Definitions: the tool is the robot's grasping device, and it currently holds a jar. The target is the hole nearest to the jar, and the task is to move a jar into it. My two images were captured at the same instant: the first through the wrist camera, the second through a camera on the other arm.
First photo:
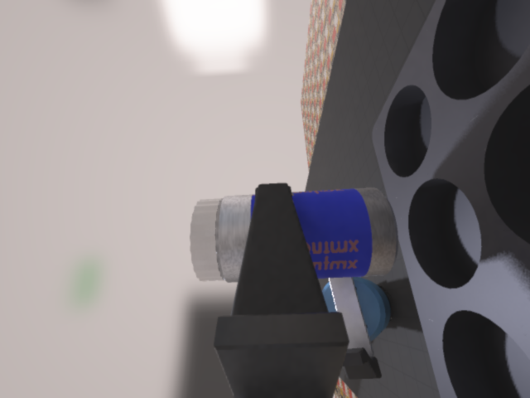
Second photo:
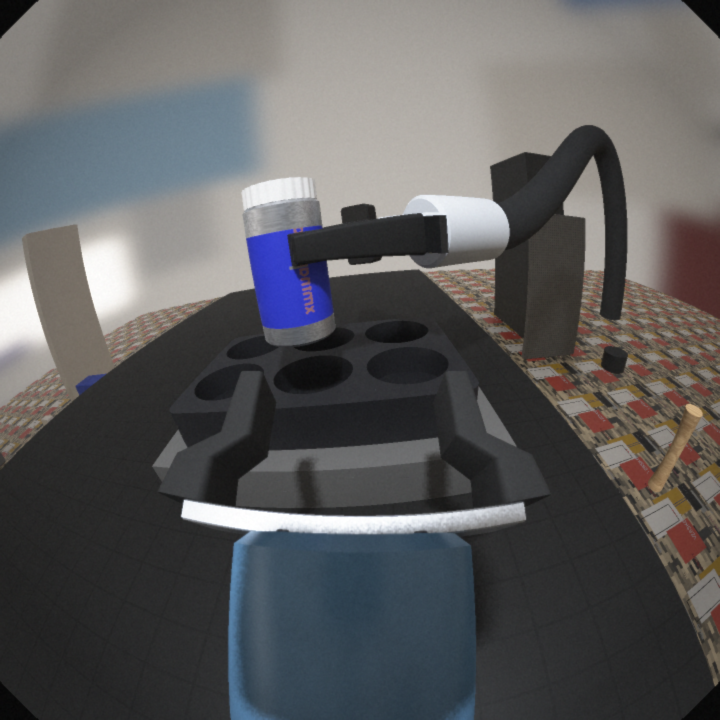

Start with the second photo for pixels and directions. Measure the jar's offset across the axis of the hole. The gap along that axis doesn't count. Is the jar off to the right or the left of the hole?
It's off to the left.
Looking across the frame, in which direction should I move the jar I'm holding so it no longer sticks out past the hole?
To the right.
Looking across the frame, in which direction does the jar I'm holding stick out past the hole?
To the left.
